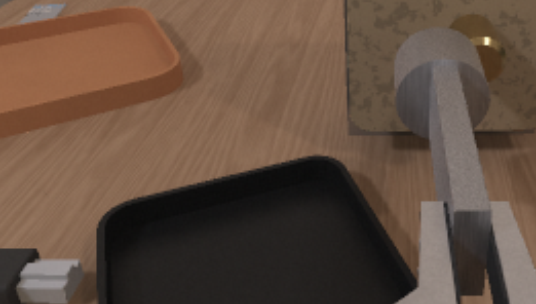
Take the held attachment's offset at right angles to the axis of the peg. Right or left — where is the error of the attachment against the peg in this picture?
Left

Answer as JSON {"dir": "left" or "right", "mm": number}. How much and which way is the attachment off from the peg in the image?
{"dir": "left", "mm": 14.8}

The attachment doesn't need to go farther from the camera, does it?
Yes, it does.

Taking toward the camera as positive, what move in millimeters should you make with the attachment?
-6.1 mm
